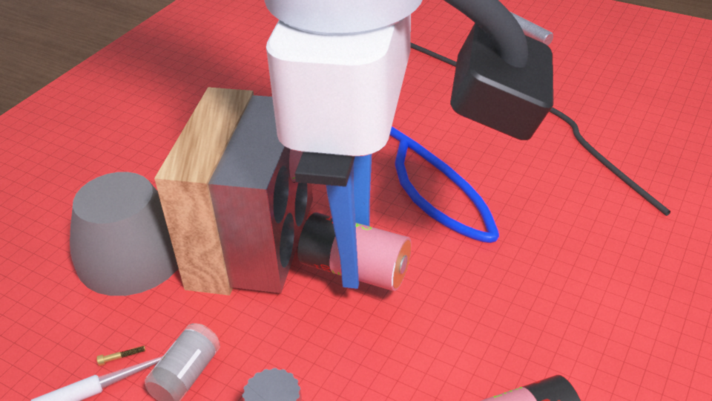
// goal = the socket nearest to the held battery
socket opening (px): (287, 240)
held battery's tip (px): (309, 237)
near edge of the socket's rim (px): (280, 239)
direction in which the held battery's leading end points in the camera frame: [-0.92, -0.24, 0.31]
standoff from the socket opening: 14.1 mm
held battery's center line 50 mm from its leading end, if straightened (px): (389, 246)
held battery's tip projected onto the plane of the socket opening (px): (287, 235)

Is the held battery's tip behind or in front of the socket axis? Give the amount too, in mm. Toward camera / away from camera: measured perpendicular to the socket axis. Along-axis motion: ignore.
Can't tell exactly from this view: somewhere between 6.0 mm in front and 5.0 mm behind. I'd look again from closer, or from another side.

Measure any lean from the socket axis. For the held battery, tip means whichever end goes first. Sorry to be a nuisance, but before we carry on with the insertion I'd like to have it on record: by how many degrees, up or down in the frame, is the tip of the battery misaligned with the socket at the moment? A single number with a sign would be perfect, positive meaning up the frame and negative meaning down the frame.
+9°

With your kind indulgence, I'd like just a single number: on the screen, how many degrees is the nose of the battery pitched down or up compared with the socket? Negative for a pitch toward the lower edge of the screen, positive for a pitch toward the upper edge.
+9°

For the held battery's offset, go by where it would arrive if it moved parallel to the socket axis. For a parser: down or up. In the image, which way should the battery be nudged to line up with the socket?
down

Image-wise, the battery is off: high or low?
High

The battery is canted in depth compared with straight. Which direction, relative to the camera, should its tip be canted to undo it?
Toward the camera
